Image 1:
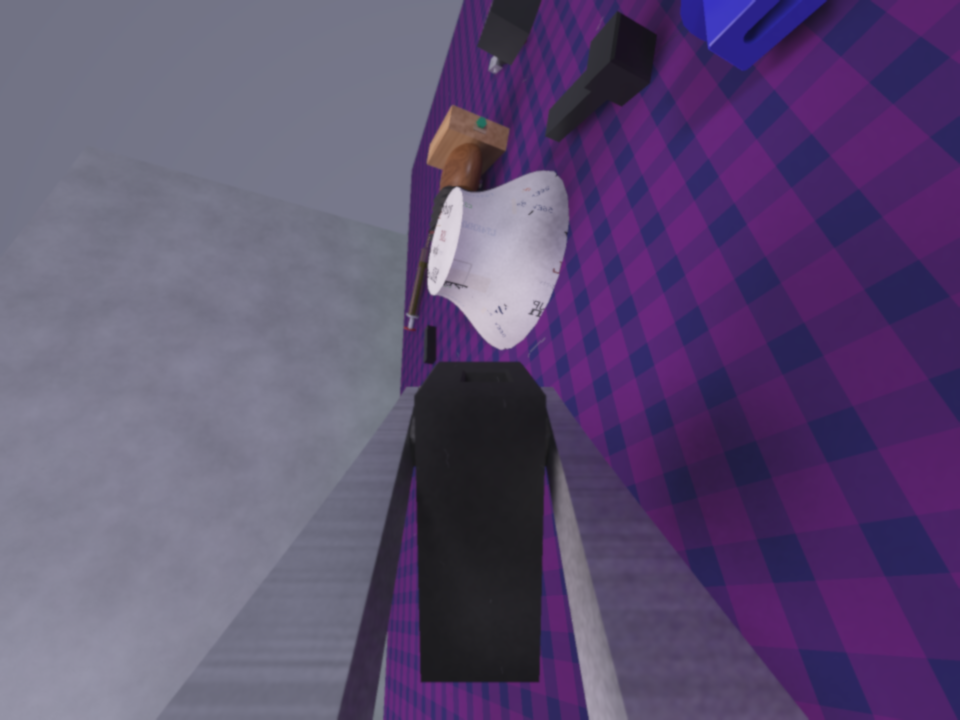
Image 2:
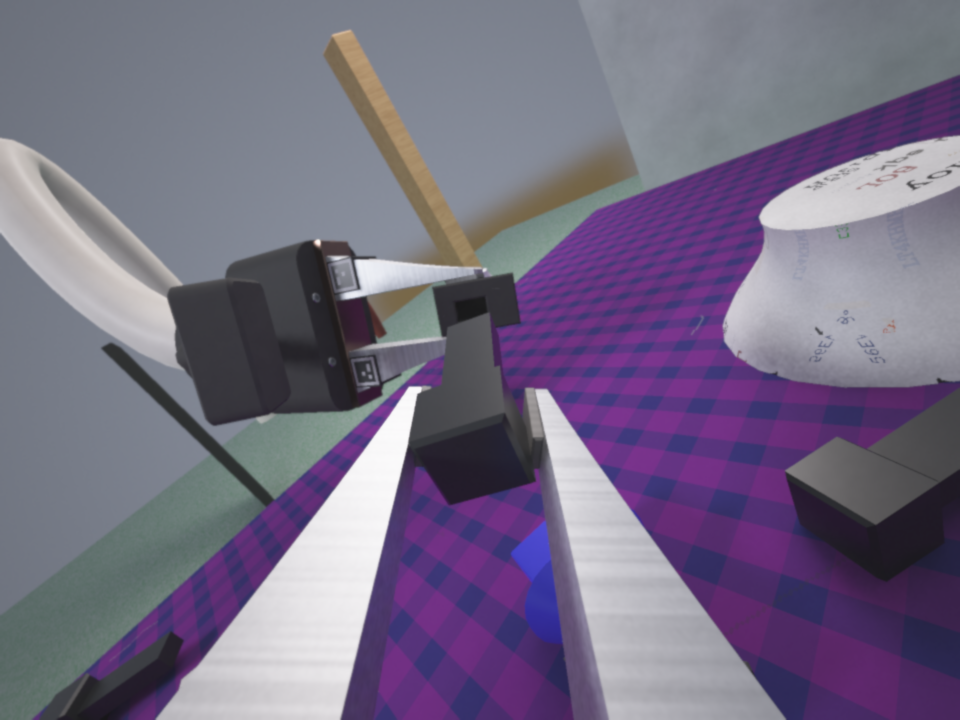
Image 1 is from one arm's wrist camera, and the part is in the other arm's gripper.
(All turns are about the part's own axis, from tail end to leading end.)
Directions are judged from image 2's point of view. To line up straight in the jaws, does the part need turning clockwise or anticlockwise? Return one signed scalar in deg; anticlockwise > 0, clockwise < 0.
-22

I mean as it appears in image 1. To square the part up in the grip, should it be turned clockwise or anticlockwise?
anticlockwise
